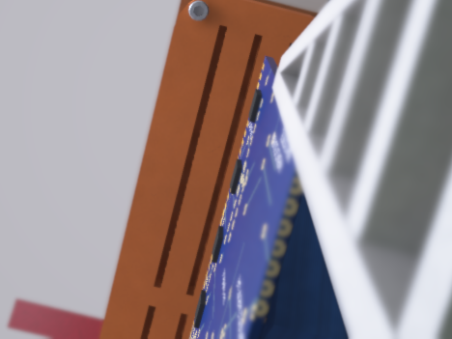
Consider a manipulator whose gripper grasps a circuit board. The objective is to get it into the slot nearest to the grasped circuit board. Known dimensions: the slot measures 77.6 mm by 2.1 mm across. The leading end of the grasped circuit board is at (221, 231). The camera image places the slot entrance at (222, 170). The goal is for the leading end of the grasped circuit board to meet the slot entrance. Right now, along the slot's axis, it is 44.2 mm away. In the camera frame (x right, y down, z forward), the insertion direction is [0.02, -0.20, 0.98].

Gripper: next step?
It's lined up and straight, so guide it straight in.
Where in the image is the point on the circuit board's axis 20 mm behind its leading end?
(220, 274)
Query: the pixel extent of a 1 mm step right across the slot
3.6
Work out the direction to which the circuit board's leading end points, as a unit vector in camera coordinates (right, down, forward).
[0.02, -0.20, 0.98]
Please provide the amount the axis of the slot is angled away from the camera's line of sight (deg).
17
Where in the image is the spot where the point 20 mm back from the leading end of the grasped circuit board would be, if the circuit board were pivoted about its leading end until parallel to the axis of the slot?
(220, 274)
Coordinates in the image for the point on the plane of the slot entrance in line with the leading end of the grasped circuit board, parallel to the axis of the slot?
(223, 170)
